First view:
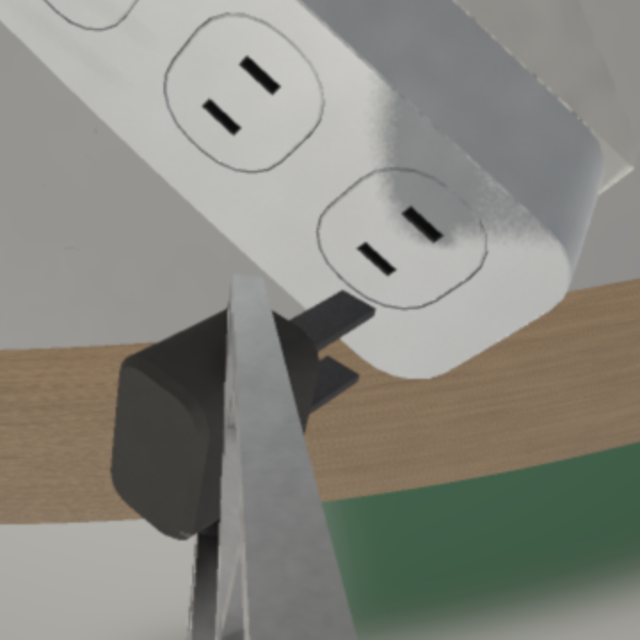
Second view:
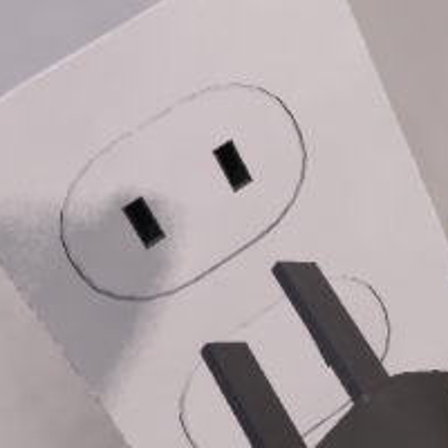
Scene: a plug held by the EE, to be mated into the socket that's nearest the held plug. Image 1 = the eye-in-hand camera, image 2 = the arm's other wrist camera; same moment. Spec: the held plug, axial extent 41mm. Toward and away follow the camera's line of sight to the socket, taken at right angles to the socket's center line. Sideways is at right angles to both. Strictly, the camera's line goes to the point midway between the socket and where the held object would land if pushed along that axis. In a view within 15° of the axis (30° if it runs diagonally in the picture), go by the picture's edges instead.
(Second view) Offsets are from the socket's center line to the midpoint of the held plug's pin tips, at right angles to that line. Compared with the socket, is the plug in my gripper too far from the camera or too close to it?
It's too close to the camera.
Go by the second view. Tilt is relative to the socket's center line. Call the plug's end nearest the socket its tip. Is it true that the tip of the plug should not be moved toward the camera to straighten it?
Yes
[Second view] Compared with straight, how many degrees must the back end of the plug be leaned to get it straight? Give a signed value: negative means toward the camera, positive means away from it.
-20°
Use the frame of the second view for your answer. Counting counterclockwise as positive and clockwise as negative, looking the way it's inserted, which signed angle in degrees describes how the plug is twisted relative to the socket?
34°
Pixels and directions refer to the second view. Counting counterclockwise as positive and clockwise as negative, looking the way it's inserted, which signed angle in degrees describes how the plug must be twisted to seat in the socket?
-34°
